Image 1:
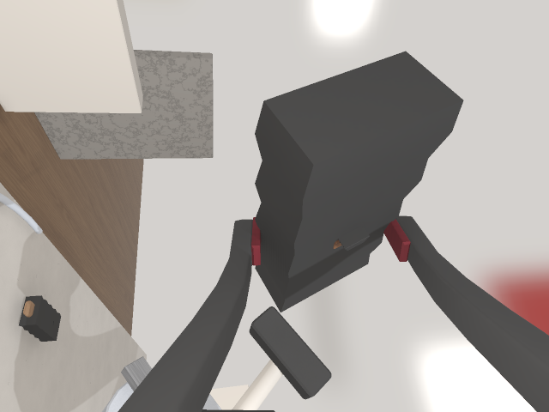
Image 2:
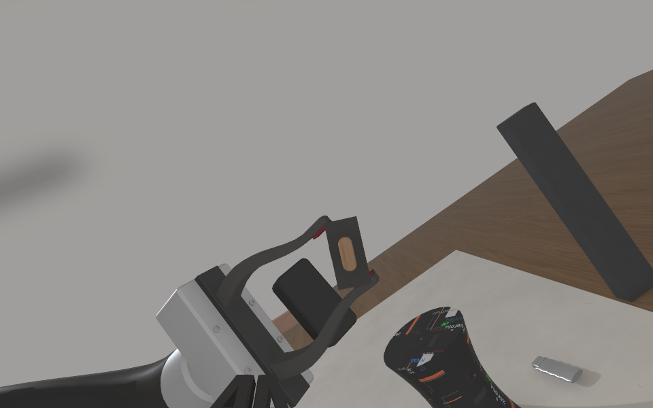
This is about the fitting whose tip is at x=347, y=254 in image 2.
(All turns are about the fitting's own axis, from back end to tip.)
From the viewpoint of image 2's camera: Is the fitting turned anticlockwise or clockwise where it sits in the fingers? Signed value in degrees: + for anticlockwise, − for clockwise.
-28.1

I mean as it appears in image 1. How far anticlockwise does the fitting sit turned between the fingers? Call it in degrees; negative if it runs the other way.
+28.1

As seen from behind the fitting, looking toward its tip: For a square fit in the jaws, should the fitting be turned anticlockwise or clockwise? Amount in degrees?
clockwise, 28.1°

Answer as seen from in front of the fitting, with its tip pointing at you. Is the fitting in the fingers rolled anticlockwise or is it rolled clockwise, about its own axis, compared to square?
clockwise
